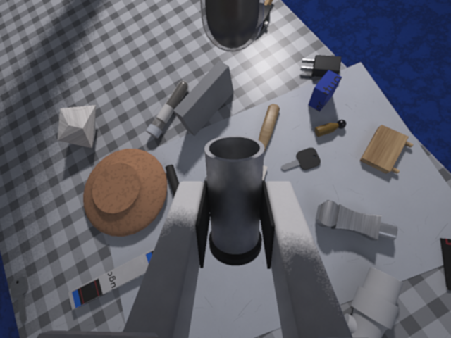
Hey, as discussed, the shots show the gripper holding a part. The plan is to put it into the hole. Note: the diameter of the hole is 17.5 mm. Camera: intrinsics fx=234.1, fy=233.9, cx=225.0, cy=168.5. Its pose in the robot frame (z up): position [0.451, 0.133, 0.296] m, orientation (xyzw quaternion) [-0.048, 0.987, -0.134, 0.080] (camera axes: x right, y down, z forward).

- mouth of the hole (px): (234, 147)
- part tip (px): (232, 51)
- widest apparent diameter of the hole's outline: 51 px
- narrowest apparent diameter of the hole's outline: 23 px
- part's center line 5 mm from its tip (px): (232, 30)
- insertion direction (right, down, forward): [0.03, 0.85, 0.52]
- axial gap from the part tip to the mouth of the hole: 29.6 mm
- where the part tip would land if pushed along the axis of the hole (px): (233, 147)
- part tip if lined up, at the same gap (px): (233, 51)
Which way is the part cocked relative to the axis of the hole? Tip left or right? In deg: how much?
0°
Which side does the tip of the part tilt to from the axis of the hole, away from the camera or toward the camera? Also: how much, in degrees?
0°
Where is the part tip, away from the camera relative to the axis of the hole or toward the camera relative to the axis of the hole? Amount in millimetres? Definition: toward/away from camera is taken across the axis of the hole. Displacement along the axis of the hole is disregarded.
toward, 0.6 mm
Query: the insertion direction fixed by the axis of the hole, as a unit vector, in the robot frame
[0.00, 0.68, -0.73]
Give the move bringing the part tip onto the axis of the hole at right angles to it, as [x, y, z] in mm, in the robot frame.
[-0.1, -0.5, -0.4]
